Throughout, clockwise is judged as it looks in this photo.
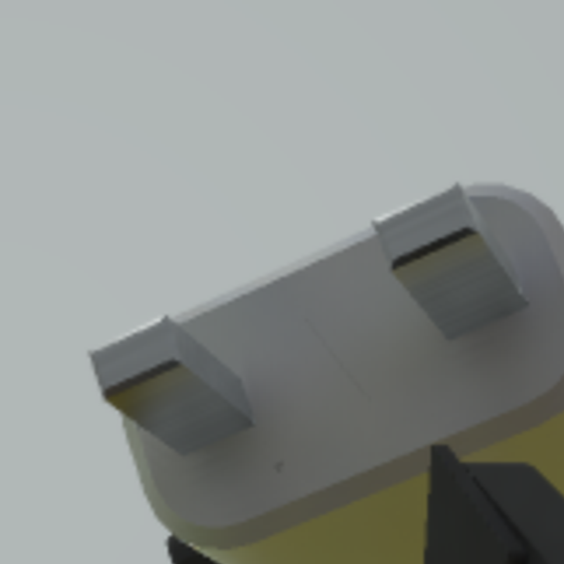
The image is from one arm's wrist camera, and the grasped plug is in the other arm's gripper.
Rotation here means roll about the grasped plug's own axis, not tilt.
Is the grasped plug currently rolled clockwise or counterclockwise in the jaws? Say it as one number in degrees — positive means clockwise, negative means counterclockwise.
+7.3
